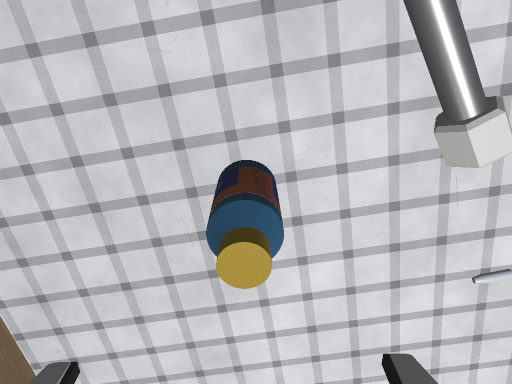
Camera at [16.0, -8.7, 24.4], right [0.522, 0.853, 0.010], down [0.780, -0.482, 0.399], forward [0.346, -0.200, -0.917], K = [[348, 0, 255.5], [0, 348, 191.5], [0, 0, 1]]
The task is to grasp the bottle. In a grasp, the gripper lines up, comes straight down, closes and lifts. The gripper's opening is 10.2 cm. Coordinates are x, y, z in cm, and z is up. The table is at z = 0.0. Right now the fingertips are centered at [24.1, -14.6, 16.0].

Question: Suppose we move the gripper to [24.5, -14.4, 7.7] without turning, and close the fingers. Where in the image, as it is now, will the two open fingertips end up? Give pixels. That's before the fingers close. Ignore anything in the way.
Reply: [153, 241] and [337, 236]

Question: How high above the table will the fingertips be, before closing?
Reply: 7.7 cm

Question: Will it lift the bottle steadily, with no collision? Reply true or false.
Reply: true
